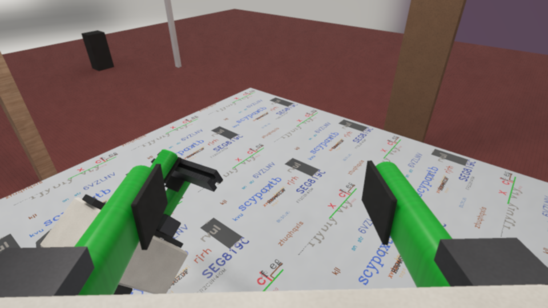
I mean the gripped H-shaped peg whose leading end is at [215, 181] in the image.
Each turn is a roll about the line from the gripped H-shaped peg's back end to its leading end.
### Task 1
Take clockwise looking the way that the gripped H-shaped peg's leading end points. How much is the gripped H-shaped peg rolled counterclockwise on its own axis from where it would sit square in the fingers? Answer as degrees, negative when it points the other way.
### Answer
10

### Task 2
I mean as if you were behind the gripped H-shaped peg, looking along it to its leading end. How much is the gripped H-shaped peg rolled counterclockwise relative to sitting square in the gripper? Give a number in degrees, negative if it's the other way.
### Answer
10

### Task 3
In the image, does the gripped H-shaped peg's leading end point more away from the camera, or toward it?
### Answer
Toward
